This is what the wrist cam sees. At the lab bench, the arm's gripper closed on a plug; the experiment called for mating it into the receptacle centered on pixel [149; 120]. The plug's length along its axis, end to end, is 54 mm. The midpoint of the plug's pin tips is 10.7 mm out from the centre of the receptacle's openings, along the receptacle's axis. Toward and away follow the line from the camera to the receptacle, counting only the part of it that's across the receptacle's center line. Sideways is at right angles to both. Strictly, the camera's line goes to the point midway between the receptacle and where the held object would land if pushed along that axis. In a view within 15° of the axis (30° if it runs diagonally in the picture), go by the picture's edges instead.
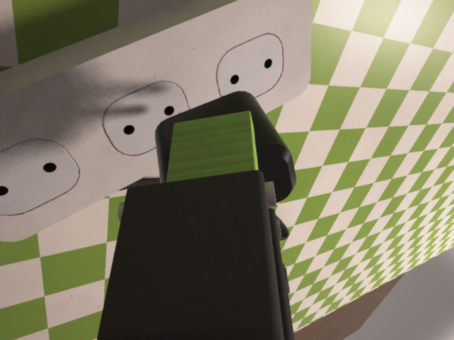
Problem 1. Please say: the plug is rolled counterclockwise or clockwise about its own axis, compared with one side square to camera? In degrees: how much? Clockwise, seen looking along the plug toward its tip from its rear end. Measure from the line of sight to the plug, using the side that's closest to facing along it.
2° counterclockwise

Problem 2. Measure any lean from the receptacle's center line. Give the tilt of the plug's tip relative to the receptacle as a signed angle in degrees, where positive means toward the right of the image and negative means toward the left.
+14°

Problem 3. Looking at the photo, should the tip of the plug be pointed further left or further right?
It should be pointed further left.

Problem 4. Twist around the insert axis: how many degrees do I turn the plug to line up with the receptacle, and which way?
5°, clockwise

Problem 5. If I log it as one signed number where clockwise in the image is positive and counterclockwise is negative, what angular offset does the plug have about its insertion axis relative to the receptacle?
-5°

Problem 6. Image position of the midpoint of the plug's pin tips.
(202, 108)

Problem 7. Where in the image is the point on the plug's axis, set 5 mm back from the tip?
(204, 113)

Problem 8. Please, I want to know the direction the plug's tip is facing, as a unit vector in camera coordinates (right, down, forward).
[-0.24, -0.63, 0.74]

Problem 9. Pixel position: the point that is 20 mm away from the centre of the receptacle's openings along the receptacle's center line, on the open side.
(166, 143)

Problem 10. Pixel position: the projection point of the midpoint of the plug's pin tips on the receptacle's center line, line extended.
(158, 132)

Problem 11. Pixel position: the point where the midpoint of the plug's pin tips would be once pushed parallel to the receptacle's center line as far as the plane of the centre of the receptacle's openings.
(191, 97)

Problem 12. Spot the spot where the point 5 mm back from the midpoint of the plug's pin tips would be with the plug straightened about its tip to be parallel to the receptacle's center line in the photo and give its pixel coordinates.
(207, 113)

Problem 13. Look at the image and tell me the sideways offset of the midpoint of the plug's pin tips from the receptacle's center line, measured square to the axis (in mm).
20.9
